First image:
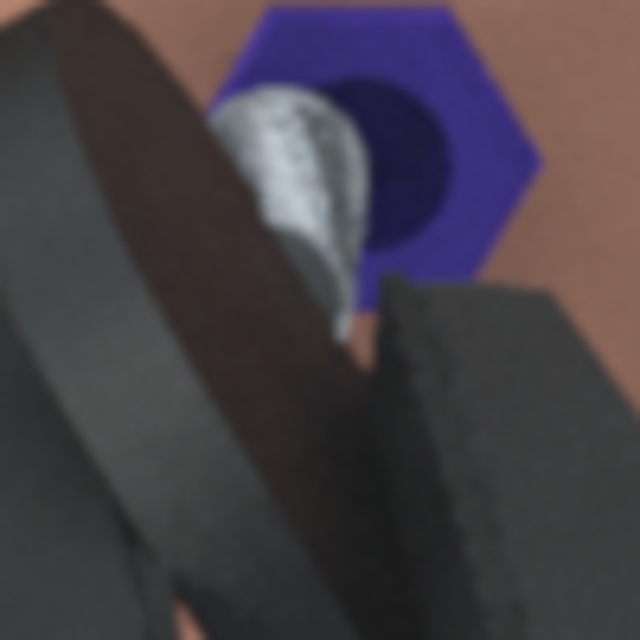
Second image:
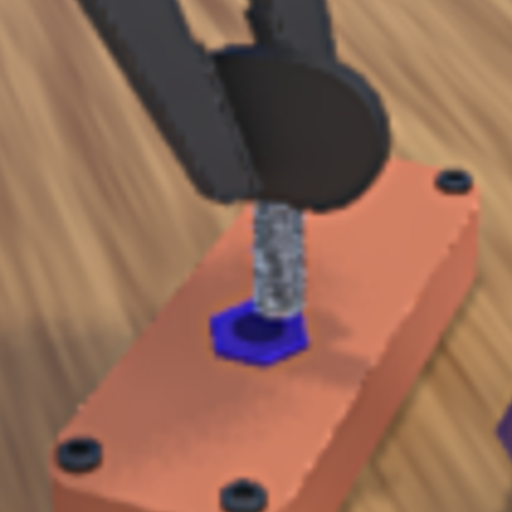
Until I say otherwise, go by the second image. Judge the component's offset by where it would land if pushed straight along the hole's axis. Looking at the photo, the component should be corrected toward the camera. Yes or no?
Yes

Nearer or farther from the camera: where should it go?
nearer

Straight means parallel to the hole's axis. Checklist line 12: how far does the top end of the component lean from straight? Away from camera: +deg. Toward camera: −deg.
5°

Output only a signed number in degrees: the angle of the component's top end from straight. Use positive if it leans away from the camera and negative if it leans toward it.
5

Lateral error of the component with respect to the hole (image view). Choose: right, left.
Right

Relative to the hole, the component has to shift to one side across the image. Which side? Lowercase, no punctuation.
left

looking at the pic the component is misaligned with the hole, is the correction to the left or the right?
to the left
